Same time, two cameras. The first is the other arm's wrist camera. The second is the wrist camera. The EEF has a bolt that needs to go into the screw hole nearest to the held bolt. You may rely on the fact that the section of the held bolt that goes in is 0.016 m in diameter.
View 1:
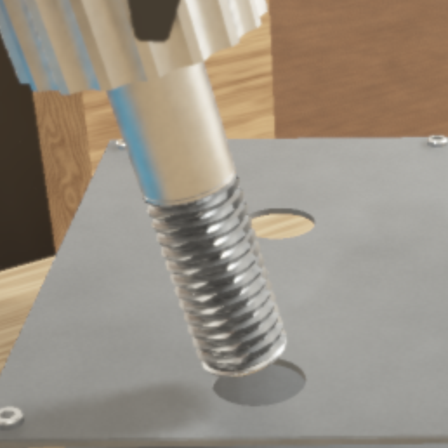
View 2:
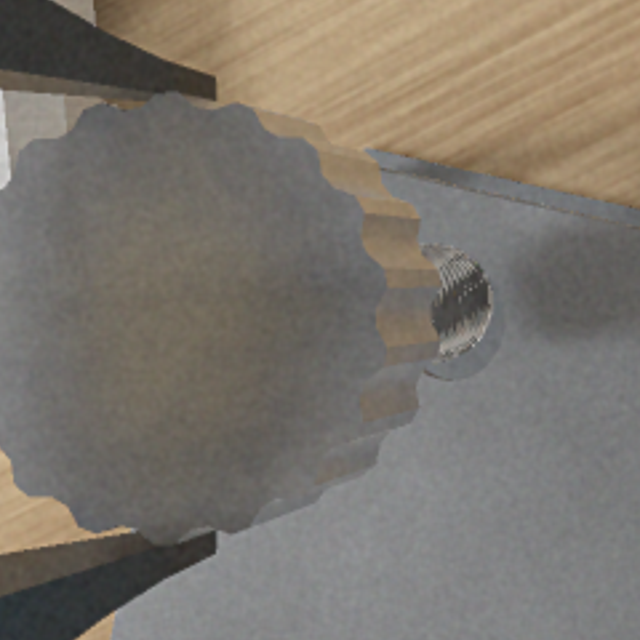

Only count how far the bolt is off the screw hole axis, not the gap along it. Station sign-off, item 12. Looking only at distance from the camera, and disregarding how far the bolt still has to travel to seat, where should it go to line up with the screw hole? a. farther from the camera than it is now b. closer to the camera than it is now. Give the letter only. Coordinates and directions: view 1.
a

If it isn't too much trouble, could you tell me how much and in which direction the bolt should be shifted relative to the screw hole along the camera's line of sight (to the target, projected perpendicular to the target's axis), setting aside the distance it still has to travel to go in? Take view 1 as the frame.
2.9 mm away from the camera

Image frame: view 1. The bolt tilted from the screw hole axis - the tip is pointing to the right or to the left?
Right

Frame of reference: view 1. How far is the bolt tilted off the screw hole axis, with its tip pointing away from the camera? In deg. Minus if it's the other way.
+2

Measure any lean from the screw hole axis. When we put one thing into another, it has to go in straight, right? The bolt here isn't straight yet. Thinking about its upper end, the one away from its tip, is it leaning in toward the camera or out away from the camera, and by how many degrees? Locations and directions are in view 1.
In toward the camera, 2 degrees.
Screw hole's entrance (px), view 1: (259, 380)
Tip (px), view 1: (244, 352)
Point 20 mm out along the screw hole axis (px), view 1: (253, 281)
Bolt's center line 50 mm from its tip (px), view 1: (158, 86)
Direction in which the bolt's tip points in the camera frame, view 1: [0.21, 0.81, 0.55]
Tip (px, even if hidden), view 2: (437, 302)
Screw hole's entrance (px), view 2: (449, 319)
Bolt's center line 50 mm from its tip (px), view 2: (277, 311)
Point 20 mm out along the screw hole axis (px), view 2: (367, 326)
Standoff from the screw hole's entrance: 7.6 mm
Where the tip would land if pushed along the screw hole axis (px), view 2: (466, 300)
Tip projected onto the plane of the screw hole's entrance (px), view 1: (246, 389)
